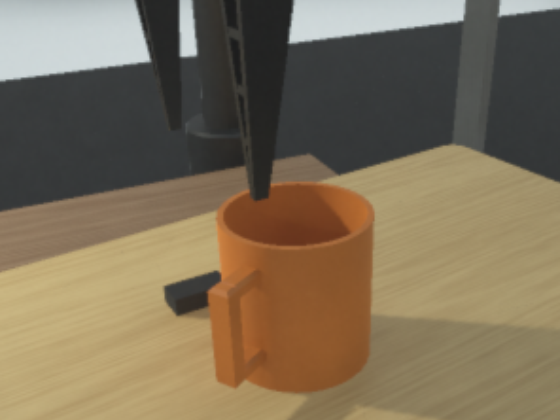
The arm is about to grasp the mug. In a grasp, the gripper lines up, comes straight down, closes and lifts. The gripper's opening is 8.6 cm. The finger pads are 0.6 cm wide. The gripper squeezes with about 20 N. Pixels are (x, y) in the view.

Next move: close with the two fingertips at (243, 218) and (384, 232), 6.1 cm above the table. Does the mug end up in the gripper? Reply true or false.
false
